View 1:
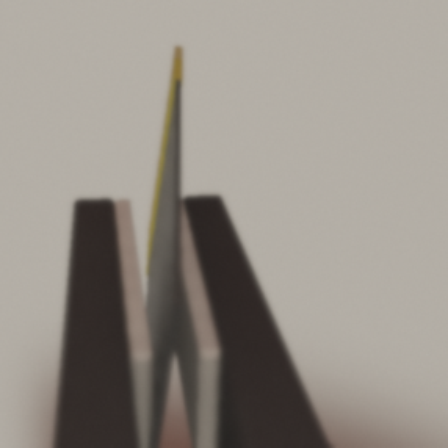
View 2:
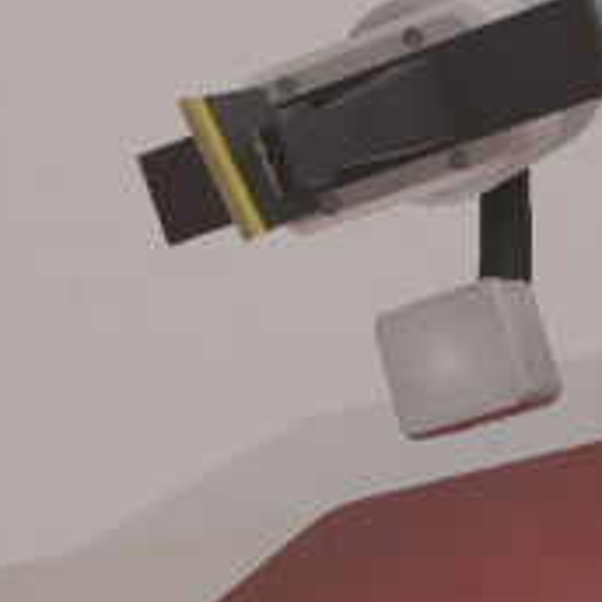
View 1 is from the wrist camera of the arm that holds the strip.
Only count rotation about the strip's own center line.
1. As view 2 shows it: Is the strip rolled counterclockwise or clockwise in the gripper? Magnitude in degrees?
Counterclockwise, 7°

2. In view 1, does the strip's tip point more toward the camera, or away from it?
Away
